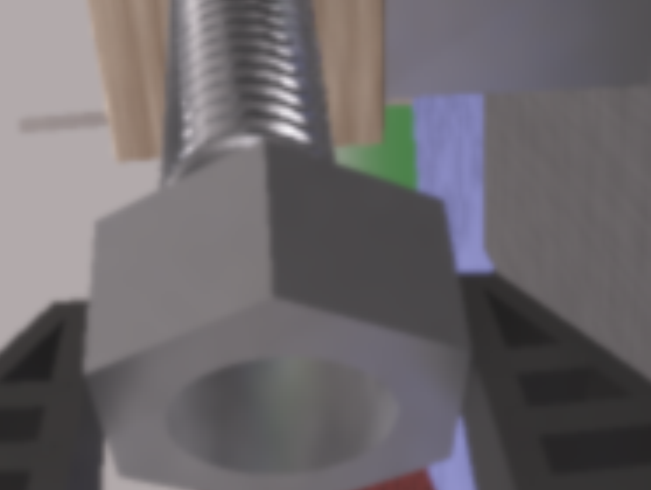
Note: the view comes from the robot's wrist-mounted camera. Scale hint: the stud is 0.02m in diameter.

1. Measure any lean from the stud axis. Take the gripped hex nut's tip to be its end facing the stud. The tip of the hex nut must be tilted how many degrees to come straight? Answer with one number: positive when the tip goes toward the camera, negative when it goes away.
-9°
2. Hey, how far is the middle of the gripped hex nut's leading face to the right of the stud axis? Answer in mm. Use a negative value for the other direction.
2.0
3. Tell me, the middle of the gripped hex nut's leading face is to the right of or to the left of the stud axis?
right
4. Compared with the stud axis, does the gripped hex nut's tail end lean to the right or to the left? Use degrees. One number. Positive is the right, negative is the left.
0
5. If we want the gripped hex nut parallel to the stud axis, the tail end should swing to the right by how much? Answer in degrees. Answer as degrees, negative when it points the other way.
0
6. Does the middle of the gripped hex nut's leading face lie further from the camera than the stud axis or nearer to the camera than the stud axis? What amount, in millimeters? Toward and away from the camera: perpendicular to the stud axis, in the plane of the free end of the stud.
nearer, 2.2 mm
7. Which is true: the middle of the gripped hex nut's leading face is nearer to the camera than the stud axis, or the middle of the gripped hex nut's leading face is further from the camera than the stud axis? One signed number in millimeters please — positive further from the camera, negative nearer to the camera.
-2.2
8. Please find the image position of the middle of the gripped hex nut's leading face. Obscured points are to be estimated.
[273, 269]
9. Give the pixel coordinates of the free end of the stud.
[251, 212]
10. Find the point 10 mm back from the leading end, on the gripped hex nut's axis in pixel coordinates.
[278, 355]
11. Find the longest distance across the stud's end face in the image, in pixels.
170 px
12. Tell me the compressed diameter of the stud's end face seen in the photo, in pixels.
130 px
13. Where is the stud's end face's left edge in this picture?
[166, 217]
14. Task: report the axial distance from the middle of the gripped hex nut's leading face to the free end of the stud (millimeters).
11.3 mm
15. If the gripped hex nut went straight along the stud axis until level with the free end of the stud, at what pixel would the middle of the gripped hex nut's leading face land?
[269, 196]
